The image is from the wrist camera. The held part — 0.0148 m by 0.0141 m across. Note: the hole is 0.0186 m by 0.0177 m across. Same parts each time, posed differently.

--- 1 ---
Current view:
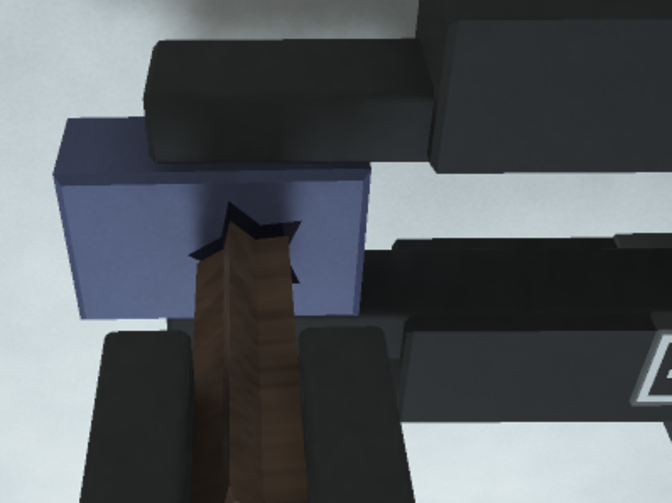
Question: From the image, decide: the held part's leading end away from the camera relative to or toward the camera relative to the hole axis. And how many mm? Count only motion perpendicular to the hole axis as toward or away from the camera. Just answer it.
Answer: away, 0.8 mm
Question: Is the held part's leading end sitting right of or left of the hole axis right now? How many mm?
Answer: left, 0.5 mm

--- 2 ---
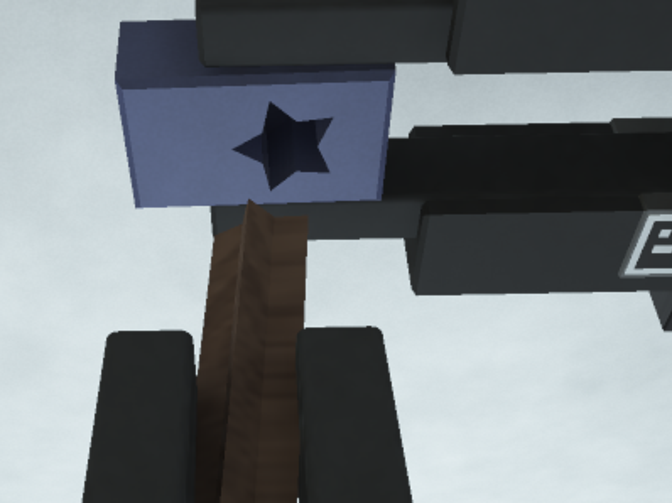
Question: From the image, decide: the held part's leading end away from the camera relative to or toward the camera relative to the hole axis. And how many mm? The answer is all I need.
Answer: toward, 6.4 mm
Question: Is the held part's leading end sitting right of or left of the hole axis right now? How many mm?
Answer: left, 4.4 mm

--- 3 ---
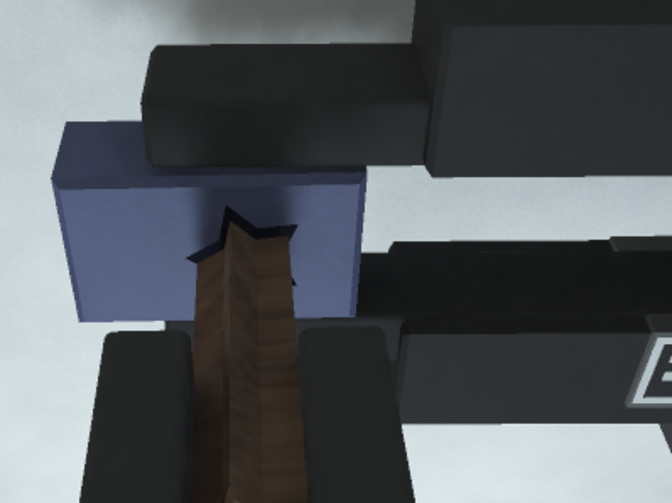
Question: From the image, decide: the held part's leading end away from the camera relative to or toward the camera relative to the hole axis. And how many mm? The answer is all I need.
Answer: 0.0 mm
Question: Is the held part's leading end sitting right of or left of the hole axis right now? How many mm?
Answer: 0.0 mm

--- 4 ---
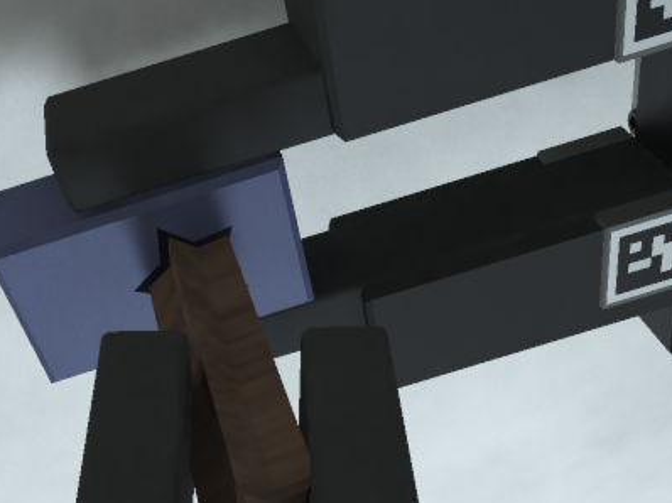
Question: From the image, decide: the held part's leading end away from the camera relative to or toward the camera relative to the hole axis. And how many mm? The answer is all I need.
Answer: toward, 0.4 mm
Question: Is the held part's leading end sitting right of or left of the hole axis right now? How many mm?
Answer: right, 0.6 mm

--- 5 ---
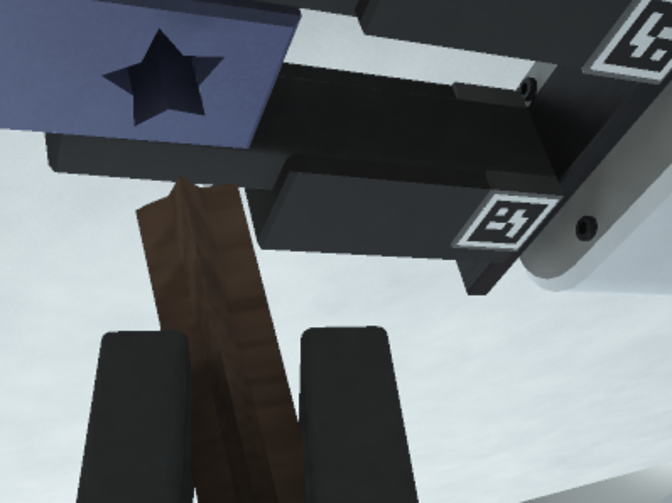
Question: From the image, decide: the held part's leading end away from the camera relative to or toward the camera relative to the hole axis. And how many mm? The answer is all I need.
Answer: away, 1.6 mm
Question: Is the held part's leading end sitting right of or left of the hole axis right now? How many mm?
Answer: left, 0.6 mm

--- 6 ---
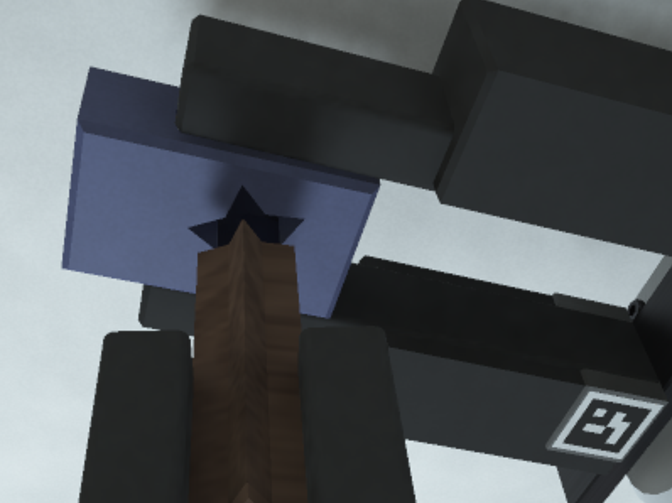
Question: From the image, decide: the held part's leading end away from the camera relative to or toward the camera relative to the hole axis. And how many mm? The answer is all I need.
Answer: 0.0 mm
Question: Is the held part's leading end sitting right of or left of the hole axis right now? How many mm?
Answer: left, 0.1 mm
